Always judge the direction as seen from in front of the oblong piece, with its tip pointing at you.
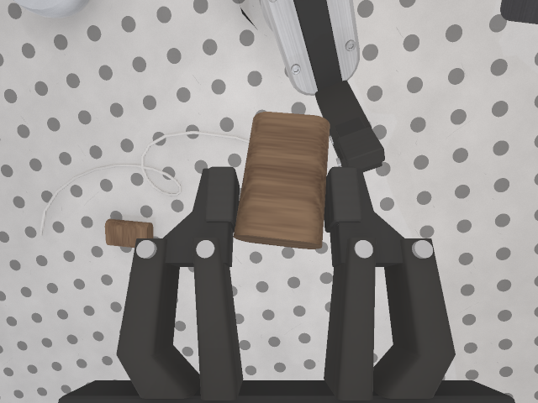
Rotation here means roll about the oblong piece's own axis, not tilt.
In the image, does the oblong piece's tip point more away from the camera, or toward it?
Away
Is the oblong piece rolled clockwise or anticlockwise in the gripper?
Clockwise
